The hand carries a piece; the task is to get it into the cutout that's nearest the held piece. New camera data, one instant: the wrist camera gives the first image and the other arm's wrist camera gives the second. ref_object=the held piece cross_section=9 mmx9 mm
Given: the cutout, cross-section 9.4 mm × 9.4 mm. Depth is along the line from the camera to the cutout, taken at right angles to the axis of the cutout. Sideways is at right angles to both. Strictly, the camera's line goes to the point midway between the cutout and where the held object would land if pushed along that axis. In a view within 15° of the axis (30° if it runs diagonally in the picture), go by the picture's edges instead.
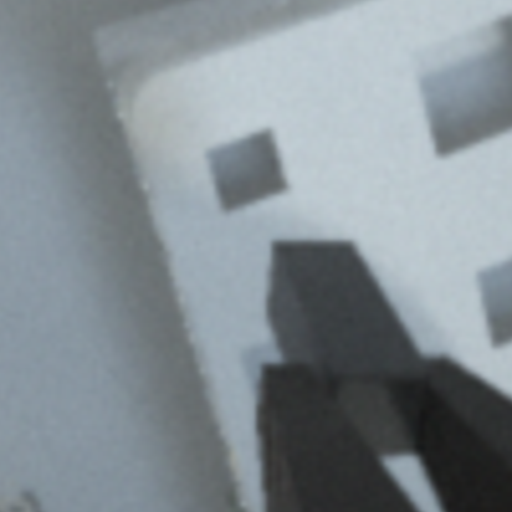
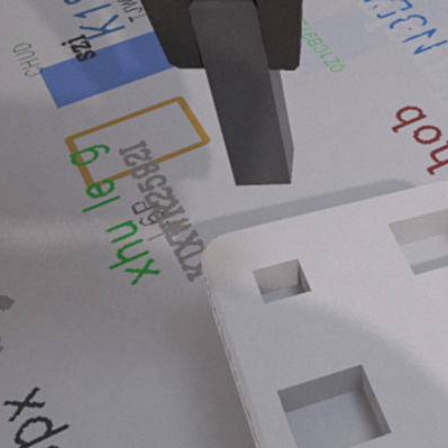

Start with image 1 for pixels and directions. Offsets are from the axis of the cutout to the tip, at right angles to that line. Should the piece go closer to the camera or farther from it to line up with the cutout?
Closer
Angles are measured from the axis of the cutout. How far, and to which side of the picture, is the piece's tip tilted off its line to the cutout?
2° to the right
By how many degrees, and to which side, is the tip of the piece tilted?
2° to the right
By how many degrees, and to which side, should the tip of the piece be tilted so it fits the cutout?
2° to the left
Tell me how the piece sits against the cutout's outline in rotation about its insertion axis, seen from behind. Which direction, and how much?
Clockwise, 19 degrees
